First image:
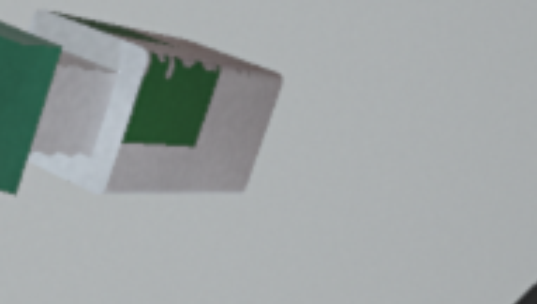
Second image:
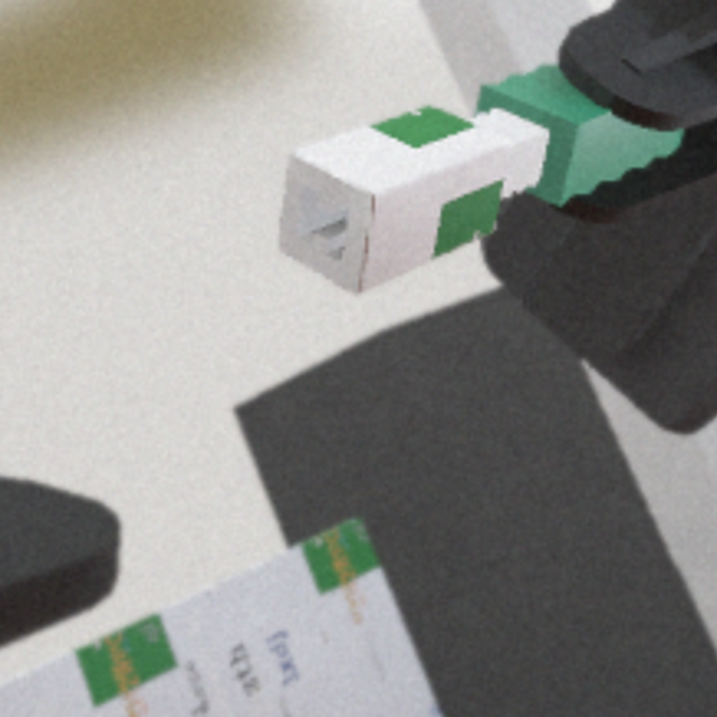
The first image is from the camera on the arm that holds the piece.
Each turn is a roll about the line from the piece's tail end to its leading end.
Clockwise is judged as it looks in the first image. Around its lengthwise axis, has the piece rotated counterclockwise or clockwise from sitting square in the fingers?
clockwise
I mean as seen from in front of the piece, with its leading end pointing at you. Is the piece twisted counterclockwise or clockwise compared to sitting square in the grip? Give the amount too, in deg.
counterclockwise, 17.4°
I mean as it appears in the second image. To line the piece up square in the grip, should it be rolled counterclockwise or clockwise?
clockwise
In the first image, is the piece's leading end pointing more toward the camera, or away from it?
away
